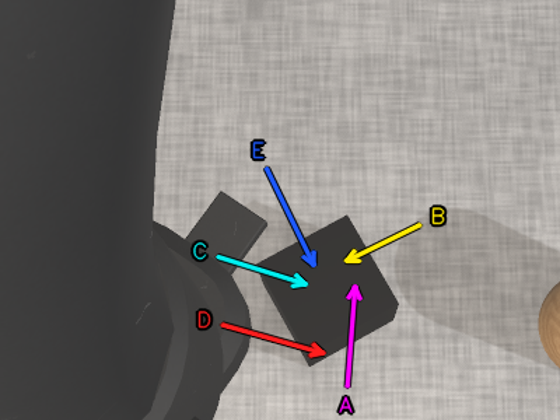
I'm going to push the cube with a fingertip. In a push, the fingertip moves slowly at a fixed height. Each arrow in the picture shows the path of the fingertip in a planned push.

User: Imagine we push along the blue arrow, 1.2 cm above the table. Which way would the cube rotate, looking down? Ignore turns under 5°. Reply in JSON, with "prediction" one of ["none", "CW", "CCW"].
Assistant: {"prediction": "none"}
